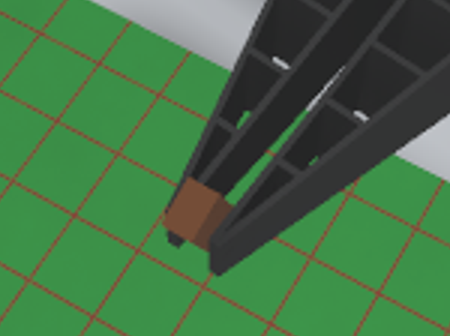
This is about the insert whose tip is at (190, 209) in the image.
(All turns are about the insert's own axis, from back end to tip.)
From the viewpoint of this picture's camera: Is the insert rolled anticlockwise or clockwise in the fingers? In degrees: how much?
anticlockwise, 5°
